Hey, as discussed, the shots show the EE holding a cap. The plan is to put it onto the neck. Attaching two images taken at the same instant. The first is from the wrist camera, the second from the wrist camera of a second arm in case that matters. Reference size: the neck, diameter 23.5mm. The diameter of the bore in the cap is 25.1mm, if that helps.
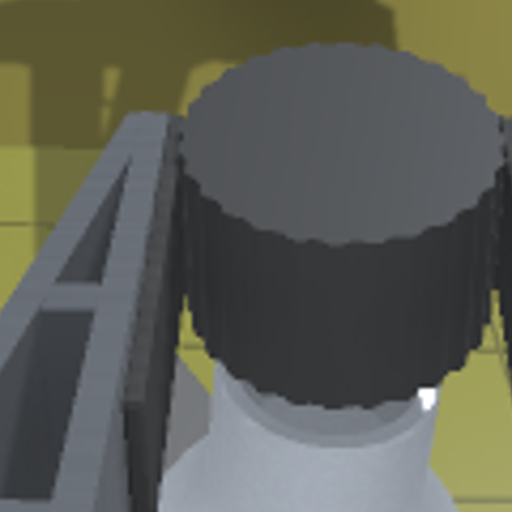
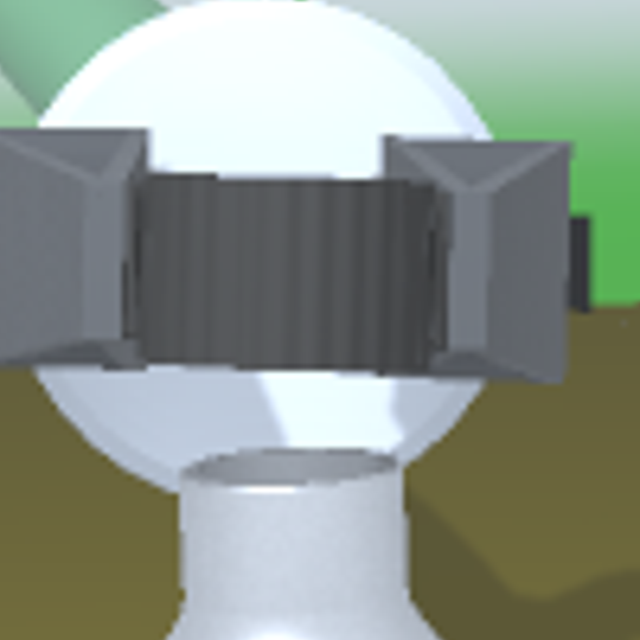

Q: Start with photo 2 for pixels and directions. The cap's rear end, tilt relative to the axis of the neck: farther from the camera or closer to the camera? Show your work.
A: If it were straight, the cap would be seen about 82° from end-on
It's seen about 87° from end-on
Its rear end leans 87 - 82 = 5° farther from the camera, so its bottom points closer to the camera
So: farther
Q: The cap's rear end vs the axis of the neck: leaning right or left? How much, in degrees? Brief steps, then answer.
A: Bottom at [284, 363]
10 mm back along its center line: [286, 267]
If it were straight, that would be at [278, 268]
The difference has a component of 8.0 px right
At about 9.65 px/mm, that's 8.0 / 9.65 = 0.8 mm
Its rear end leans asin(0.8 / 10) = 5° that way, so its bottom points left
So: right, 5°
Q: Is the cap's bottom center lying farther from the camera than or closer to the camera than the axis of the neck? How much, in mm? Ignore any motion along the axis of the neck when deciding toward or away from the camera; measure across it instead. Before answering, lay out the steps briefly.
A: Photo 2: bottom at [284, 363], neck at [289, 465]
Photo 1: bottom at [338, 288], neck at [328, 365]
Let g be the gap along the axis, d the offset away from photo 2's camera, and s the offset to the right in photo 2
s ≈ 0.0 mm
In photo 2 it looks 10.6 mm out along the axis: 0.98 g + 0.18 d = 10.6
In photo 1 it looks 7.3 mm out along the axis: 0.75 g - 0.66 d - 0.05 s = 7.3
Solving: g = 10.6 mm, d = 1.0 mm
So: farther, 1.0 mm
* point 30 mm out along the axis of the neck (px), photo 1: [358, 115]
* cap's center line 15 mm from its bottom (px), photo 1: [340, 168]
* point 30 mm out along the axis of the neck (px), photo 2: [273, 177]
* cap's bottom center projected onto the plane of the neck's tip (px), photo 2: [289, 464]
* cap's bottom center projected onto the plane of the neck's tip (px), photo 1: [328, 372]
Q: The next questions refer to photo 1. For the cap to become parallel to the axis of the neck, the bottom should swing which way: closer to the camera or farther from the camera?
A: closer
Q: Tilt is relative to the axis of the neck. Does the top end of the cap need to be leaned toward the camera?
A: No
